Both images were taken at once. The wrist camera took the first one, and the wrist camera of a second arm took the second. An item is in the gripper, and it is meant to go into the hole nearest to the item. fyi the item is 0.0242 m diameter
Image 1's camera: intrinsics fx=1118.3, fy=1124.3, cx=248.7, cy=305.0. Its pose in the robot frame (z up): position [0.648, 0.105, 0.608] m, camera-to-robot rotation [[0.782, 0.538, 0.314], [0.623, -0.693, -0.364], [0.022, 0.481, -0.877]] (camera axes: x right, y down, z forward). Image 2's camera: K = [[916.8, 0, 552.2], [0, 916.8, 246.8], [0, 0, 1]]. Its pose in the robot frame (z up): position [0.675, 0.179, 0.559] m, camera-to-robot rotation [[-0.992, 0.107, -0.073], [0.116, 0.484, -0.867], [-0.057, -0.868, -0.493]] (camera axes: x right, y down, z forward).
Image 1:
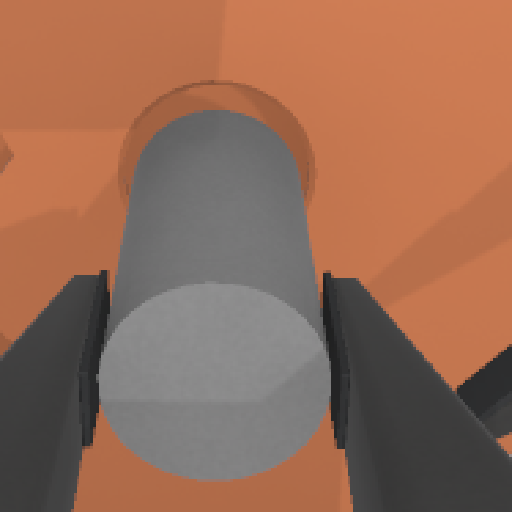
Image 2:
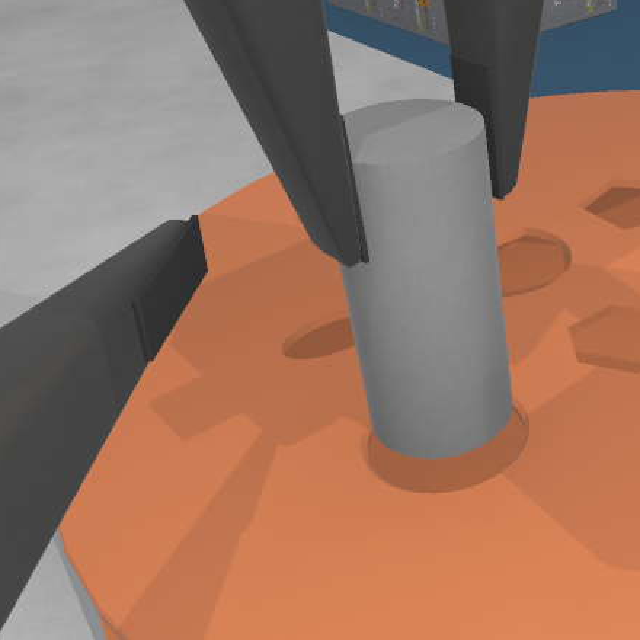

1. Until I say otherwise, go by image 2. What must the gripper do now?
It's lined up and straight, so push it straight in.
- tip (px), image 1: x=216, y=190
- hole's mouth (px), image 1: x=216, y=177
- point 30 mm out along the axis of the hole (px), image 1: x=216, y=269
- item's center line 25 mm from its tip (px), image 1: x=216, y=269
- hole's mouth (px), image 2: x=445, y=432
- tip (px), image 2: x=442, y=409
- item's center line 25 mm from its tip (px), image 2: x=423, y=286
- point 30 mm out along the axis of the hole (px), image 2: x=423, y=286
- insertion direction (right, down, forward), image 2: [0.06, 0.87, 0.49]
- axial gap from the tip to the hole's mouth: 5.0 mm
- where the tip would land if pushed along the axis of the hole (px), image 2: x=445, y=432
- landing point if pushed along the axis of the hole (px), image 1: x=216, y=177
